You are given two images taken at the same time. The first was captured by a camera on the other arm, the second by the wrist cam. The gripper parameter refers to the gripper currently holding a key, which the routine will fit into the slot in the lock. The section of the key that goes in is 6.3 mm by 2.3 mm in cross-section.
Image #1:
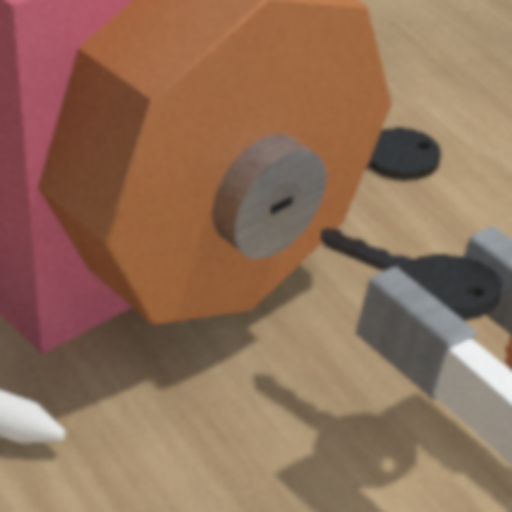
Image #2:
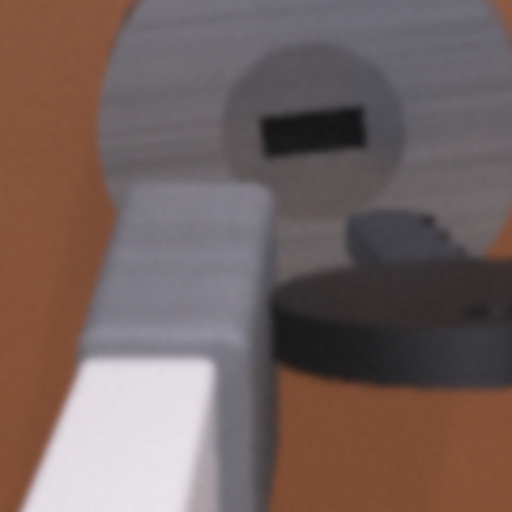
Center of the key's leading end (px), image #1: [322, 233]
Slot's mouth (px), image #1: [281, 205]
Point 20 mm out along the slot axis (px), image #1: [341, 248]
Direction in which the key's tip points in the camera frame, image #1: [-0.75, -0.38, 0.54]
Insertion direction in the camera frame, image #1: [-0.65, -0.54, 0.54]
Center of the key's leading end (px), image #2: [388, 226]
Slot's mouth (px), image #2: [313, 132]
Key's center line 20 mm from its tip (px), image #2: [436, 276]
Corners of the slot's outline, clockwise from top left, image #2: [258, 116], [363, 104], [368, 147], [263, 159]
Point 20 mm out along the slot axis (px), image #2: [310, 215]
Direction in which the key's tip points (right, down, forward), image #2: [-0.17, -0.15, 0.98]
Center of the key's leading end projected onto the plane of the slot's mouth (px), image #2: [386, 185]
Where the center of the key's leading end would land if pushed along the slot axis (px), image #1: [294, 212]
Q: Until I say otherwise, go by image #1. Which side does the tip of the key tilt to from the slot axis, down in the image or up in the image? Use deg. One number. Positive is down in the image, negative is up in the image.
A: 11
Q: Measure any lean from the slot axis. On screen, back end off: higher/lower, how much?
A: Higher, 11°
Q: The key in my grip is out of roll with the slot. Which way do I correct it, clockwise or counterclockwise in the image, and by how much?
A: Counterclockwise, by 6°.
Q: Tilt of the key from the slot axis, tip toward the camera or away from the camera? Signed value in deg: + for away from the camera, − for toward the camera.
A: -1
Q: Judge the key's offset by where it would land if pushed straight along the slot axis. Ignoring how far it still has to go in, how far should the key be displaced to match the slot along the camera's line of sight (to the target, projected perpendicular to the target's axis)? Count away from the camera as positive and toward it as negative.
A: -6.1 mm
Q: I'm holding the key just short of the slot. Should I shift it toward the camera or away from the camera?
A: I should shift it toward the camera.
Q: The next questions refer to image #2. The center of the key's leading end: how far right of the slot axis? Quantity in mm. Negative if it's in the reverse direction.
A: 4.8
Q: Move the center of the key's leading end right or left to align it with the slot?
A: Left
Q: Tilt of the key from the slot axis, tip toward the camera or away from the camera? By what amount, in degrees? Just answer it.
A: Away, 8°
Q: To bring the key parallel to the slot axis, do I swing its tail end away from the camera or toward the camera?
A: Away
